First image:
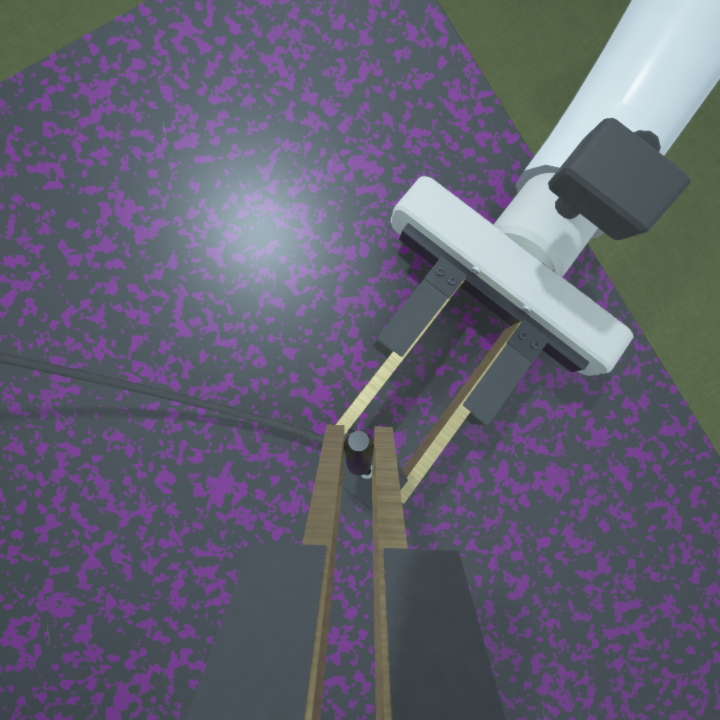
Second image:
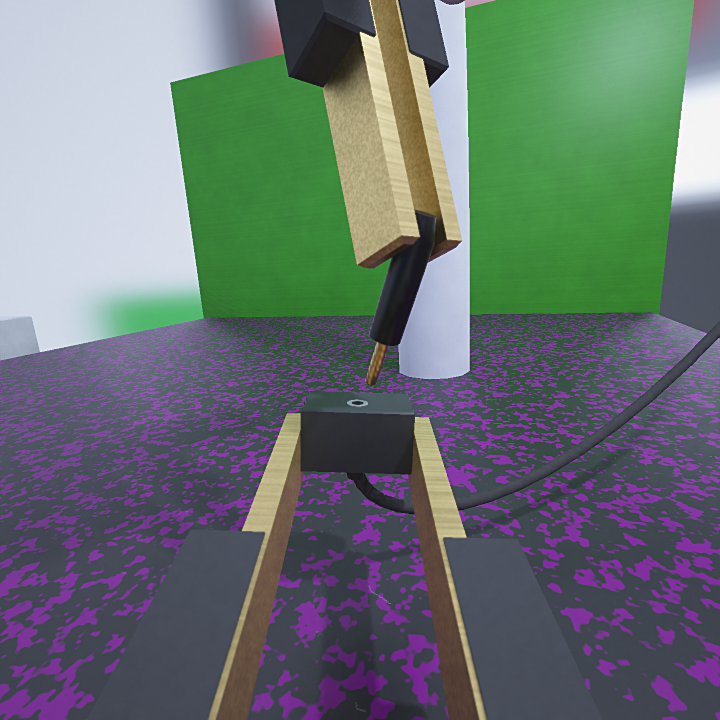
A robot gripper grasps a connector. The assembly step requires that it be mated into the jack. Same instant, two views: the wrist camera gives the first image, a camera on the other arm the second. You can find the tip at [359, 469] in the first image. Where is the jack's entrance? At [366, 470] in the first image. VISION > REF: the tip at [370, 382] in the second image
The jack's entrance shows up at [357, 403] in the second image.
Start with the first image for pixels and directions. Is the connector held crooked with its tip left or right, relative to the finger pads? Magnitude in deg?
1 degree right
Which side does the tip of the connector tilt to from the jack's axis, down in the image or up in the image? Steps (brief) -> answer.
Tip at [359, 469]
50 mm back along its center line: [358, 445]
If it were straight, that would be at [357, 502]
The difference has a component of 54.1 px up in the image
At about 2.94 px/mm, that's 54.1 / 2.94 = 18.4 mm
Its back end leans asin(18.4 / 50) = 22° that way, so its tip points down in the image
Final answer: down
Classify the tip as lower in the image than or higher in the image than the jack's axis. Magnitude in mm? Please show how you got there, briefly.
Tip at [359, 469], jack at [366, 470]
Gap along the axis ≈ 7.2 mm
Pushed straight in, it lands at [359, 466]
Its miss has a component of 4.3 px up in the image
Scale that way ≈ 2.11 px/mm
Offset = 4.3 / 2.11 = 2.0 mm
Final answer: 2.0 mm higher
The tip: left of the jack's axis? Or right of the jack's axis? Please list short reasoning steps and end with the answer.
Tip at [359, 469], jack at [366, 470]
Gap along the axis ≈ 7.2 mm
Pushed straight in, it lands at [359, 466]
Its miss has a component of 7.6 px left
Scale that way ≈ 2.09 px/mm
Offset = 7.6 / 2.09 = 3.6 mm
Final answer: left
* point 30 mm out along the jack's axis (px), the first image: [367, 487]
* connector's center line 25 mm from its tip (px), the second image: [390, 318]
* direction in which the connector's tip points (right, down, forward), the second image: [-0.25, 0.84, 0.48]
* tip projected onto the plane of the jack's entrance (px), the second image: [369, 402]
